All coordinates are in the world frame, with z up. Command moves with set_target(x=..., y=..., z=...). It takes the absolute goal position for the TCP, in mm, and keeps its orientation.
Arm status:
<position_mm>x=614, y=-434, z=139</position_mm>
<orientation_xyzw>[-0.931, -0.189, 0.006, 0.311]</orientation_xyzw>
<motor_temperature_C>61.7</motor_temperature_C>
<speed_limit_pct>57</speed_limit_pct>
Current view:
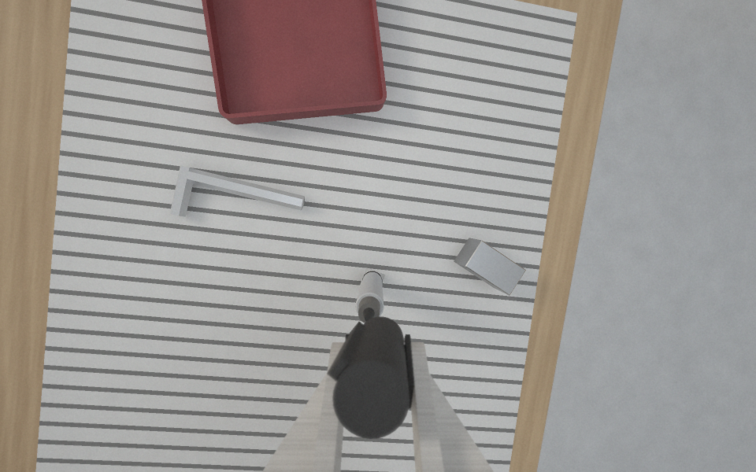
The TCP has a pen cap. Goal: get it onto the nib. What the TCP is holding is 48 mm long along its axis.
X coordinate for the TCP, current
614 mm
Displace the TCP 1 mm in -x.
set_target(x=613, y=-434, z=139)
